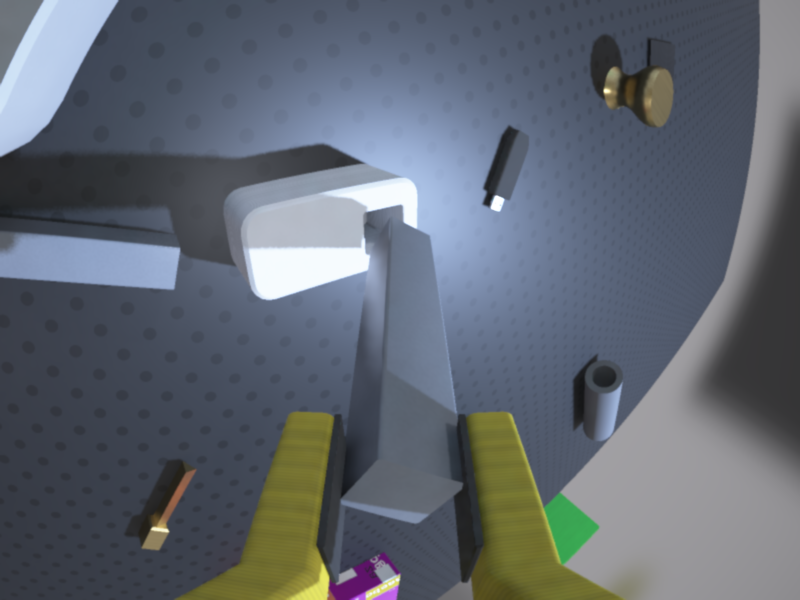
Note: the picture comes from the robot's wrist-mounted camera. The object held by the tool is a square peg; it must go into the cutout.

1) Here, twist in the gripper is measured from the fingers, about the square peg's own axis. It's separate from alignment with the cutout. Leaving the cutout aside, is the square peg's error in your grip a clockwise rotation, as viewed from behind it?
Yes
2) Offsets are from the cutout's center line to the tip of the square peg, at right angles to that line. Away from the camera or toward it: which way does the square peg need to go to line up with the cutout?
away
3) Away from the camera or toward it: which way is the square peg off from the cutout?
toward
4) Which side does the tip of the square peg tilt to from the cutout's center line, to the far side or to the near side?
far side
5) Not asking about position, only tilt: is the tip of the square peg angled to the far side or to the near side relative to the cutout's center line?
far side
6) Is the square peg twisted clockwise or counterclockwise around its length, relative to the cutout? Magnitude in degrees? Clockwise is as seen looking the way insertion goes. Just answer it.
28.9° clockwise
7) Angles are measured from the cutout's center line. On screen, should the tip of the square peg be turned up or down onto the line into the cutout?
down
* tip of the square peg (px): [400, 244]
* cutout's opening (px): [384, 229]
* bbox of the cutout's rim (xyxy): [363, 203, 403, 256]
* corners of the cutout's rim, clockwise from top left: [363, 212], [403, 203], [403, 245], [365, 256]
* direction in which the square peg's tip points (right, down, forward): [0.00, -0.54, 0.84]
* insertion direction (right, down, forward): [-0.56, -0.43, 0.71]
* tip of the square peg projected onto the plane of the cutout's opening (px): [378, 231]
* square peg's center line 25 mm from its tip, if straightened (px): [452, 276]
